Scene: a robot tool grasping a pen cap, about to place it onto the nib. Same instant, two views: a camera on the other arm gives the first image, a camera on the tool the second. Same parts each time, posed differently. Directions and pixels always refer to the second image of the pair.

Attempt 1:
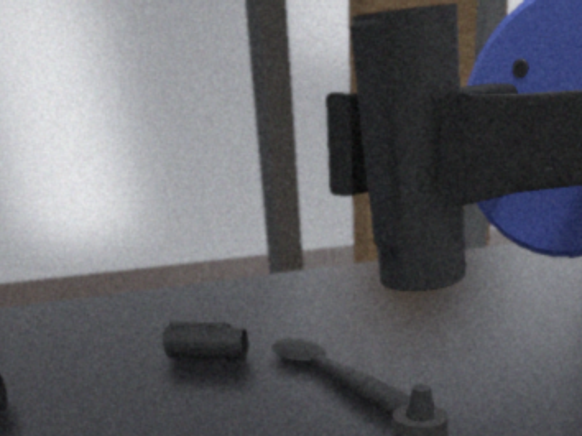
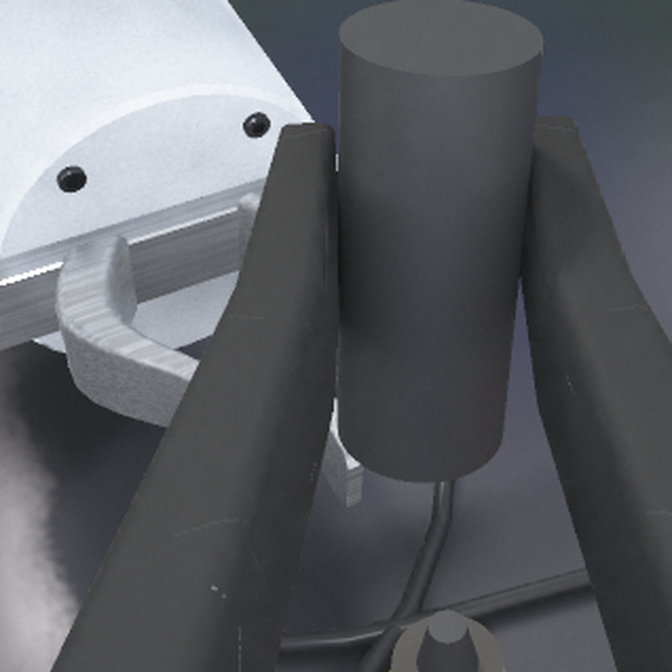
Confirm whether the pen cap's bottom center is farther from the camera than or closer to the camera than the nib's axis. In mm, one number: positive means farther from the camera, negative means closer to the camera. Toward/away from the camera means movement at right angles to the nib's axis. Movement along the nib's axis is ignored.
6.2
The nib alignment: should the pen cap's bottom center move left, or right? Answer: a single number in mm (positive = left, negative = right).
-2.7
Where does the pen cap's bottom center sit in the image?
(420,427)
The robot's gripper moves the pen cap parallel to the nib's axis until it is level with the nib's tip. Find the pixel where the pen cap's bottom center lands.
(424,583)

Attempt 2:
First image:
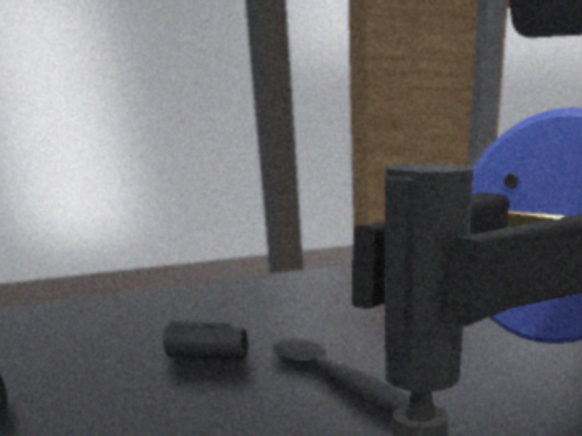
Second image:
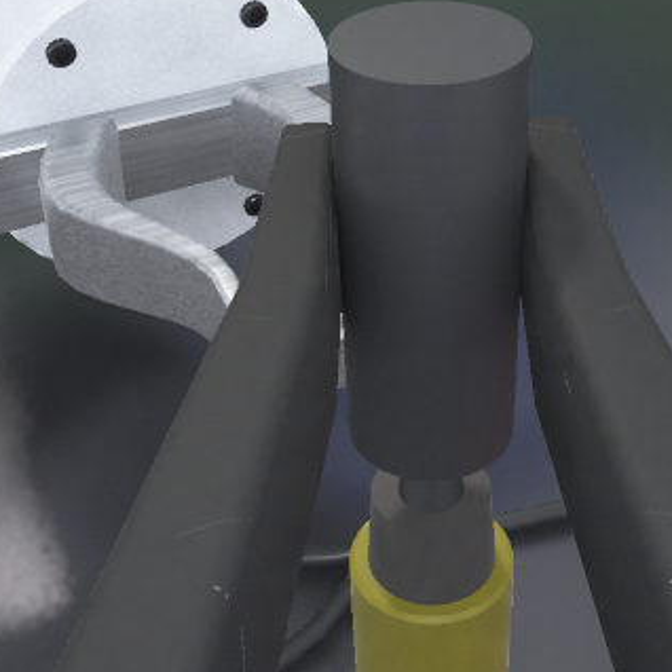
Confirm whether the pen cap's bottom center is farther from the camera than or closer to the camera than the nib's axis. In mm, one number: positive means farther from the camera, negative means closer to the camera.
0.0
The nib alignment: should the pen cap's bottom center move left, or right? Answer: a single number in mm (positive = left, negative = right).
0.0
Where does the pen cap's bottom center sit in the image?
(430,424)
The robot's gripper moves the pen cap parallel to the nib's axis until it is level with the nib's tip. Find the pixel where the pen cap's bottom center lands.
(431,441)
